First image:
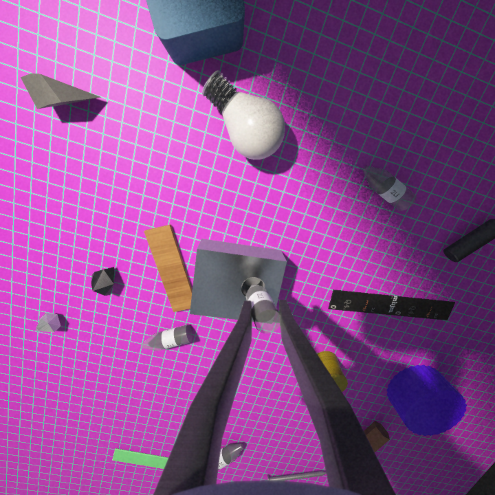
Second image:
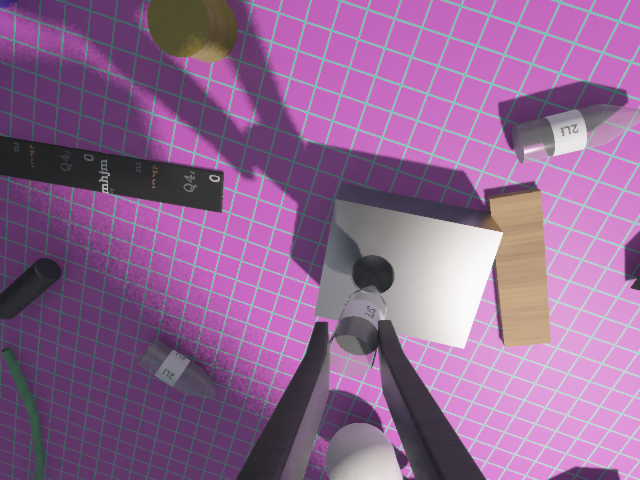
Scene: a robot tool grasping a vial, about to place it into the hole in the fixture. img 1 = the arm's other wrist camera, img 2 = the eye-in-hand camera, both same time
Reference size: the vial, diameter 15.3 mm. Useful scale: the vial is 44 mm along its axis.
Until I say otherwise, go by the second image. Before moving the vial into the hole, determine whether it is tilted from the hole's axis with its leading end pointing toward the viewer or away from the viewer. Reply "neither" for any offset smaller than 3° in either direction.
neither
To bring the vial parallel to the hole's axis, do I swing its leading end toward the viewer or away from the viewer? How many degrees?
1° away
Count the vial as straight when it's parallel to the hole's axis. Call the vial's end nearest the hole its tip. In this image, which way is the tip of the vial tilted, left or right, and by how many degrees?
Right, 7 degrees
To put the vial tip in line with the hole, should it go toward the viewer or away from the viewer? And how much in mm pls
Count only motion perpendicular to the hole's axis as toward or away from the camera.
3.8 mm toward
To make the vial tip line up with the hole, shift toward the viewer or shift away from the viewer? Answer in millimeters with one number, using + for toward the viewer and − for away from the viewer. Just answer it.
3.8
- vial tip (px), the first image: (253,286)
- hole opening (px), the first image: (253,288)
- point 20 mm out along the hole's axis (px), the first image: (255,302)
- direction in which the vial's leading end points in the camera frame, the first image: [-0.17, -0.30, 0.94]
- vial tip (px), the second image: (372,289)
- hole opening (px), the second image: (372,275)
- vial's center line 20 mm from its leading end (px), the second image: (363,316)
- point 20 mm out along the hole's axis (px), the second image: (370,299)
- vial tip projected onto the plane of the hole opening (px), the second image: (372,283)
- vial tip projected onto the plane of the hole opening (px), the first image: (252,283)
